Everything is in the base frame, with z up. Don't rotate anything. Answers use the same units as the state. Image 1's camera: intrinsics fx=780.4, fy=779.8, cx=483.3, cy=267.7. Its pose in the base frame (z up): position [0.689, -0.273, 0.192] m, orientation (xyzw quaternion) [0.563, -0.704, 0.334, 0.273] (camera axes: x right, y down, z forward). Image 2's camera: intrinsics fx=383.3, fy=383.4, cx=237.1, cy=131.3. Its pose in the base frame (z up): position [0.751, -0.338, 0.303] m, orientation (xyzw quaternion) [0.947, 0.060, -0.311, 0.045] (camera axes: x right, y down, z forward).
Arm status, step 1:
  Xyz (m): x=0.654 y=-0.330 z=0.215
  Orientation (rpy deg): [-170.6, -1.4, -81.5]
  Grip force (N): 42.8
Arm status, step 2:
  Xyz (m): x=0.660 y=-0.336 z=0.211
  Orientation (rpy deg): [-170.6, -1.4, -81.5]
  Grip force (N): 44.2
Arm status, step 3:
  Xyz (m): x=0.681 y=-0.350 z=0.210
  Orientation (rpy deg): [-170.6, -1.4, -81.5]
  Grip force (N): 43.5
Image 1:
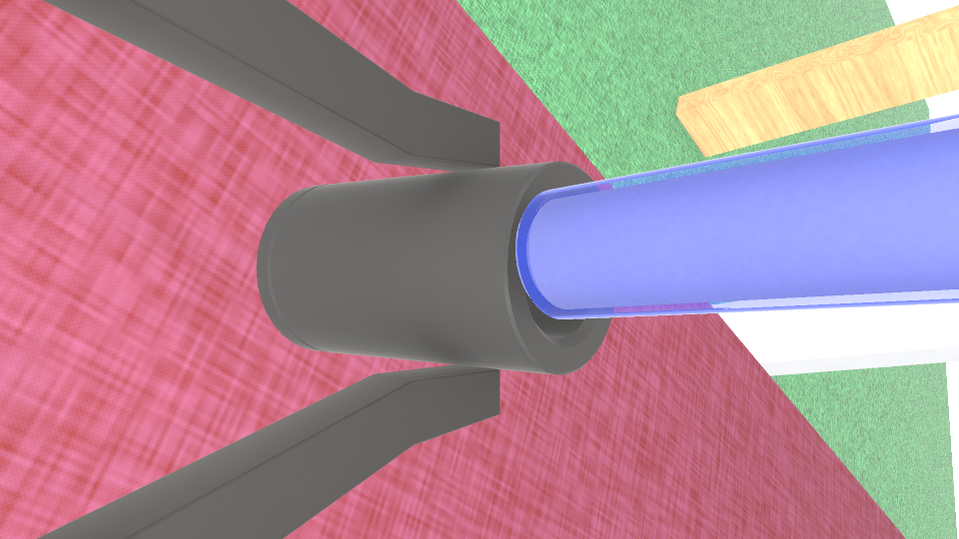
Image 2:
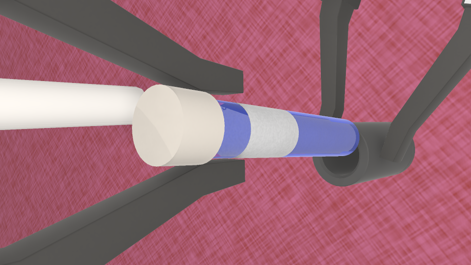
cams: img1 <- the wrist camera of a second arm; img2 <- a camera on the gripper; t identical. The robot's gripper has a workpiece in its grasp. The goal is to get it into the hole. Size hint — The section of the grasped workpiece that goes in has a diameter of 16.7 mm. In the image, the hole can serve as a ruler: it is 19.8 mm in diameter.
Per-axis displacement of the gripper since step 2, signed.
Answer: x=0.021 y=-0.014 z=-0.001
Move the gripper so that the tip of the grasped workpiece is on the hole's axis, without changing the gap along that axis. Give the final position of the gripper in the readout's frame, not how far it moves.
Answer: x=0.678 y=-0.359 z=0.210
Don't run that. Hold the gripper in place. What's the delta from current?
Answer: x=0.000 y=0.000 z=0.000
